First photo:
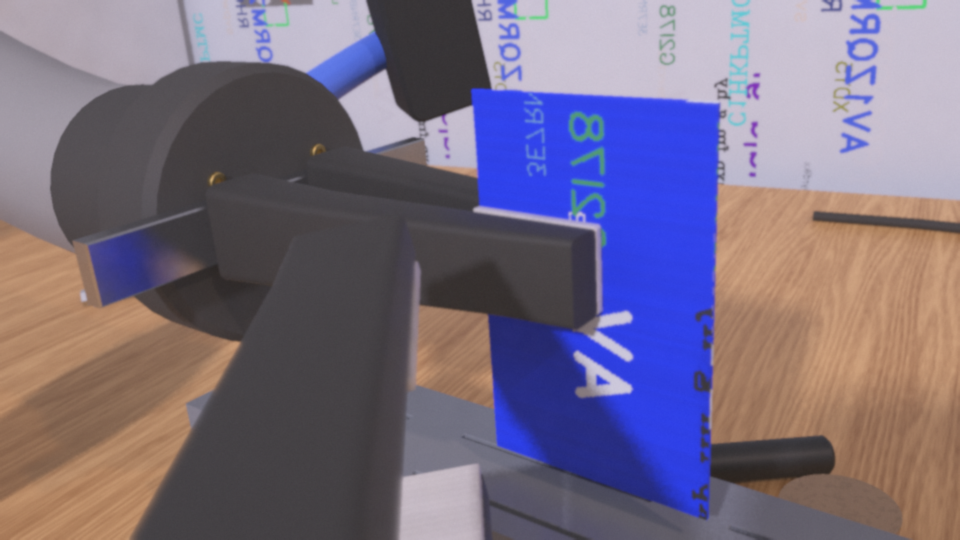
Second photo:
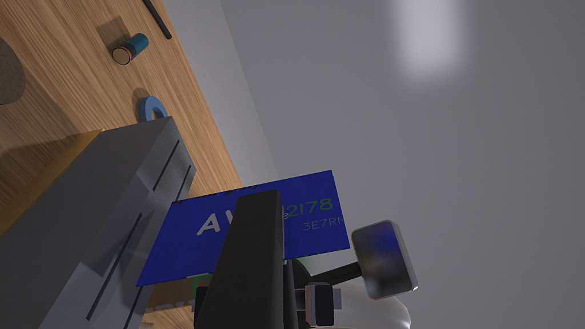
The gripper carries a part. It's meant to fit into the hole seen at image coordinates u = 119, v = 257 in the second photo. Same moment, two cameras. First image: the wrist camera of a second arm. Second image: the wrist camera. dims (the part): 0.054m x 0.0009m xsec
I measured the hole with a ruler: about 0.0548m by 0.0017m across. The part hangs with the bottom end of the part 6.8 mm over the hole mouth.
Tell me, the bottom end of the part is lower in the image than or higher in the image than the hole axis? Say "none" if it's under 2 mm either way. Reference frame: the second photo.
higher
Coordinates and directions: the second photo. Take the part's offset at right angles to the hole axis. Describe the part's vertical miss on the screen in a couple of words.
Too far up
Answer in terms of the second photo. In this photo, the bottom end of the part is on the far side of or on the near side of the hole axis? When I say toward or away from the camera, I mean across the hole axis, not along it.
far side
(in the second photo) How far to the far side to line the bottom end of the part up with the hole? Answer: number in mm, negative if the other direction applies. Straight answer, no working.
-19
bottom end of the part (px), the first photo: (594, 479)
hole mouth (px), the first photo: (550, 465)
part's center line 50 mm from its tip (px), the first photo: (588, 271)
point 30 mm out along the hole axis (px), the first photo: (544, 355)
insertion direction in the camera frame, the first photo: [0.07, 0.93, 0.35]
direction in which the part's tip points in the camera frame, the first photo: [0.07, 0.93, 0.35]
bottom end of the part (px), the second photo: (156, 238)
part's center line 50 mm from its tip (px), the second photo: (261, 218)
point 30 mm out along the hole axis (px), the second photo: (188, 244)
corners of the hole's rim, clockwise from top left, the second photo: (140, 213), (141, 215), (89, 319), (87, 316)
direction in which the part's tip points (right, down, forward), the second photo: [-0.98, 0.20, 0.08]
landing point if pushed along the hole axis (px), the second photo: (142, 241)
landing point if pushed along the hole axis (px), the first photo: (595, 505)
